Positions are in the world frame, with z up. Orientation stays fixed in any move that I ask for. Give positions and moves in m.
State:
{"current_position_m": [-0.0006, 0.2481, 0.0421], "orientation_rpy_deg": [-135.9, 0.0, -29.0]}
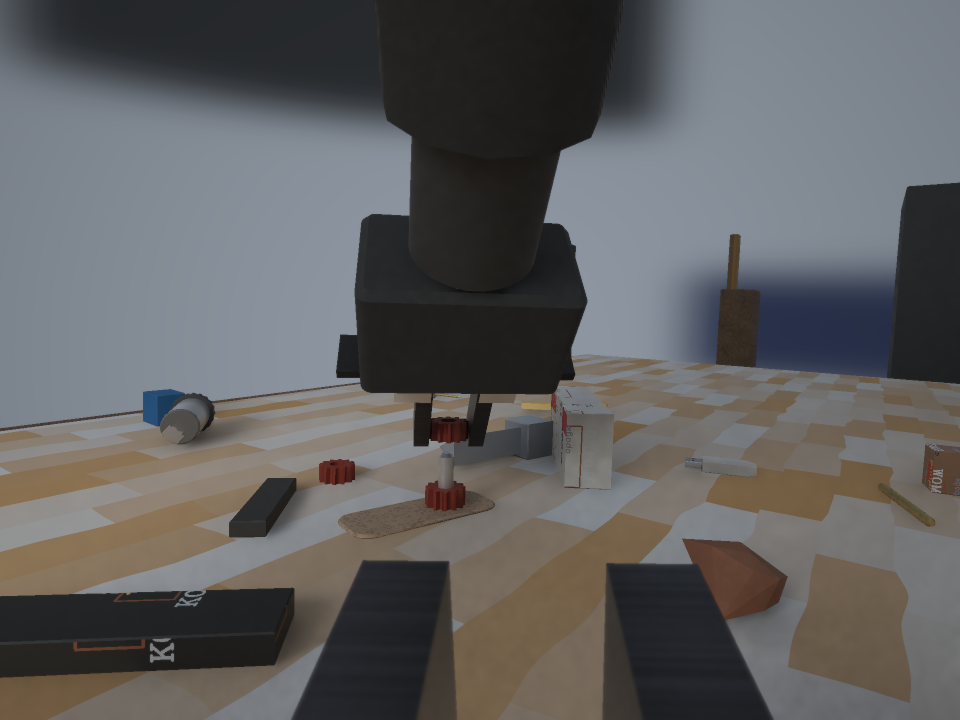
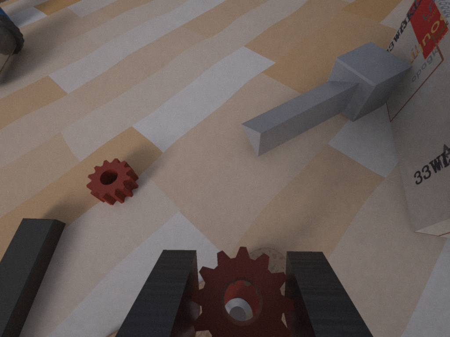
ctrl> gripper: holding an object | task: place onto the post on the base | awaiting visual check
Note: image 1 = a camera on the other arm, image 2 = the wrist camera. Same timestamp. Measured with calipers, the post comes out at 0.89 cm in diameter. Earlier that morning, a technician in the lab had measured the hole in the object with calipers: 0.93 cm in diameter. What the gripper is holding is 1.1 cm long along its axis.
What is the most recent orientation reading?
[-135.9, 0.0, -29.0]
